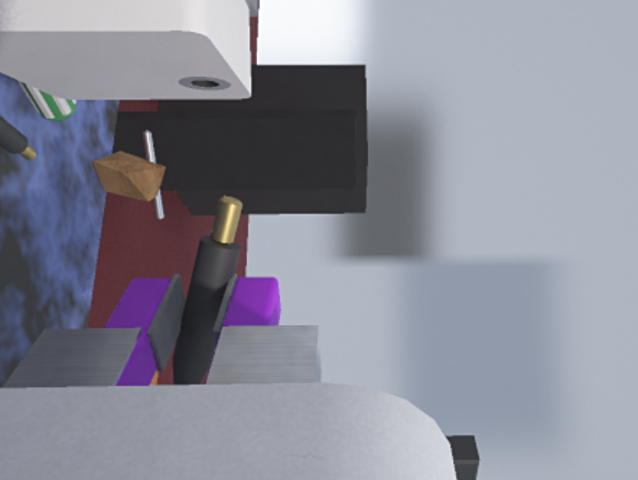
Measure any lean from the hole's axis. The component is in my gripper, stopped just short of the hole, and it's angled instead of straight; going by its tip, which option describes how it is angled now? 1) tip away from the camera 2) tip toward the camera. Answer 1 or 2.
2
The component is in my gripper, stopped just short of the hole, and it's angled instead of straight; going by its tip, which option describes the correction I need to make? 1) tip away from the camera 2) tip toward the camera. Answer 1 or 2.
1
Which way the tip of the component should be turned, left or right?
It should be turned to the left.
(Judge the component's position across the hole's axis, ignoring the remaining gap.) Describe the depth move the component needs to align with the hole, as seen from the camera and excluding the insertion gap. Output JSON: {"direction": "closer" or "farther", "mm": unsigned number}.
{"direction": "closer", "mm": 7.1}
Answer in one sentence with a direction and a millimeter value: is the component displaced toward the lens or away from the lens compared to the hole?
It is displaced 7.1 mm away from the lens.
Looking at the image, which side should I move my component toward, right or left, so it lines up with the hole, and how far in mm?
Left, 5.0 mm
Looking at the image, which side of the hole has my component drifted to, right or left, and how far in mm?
Right, 5.0 mm
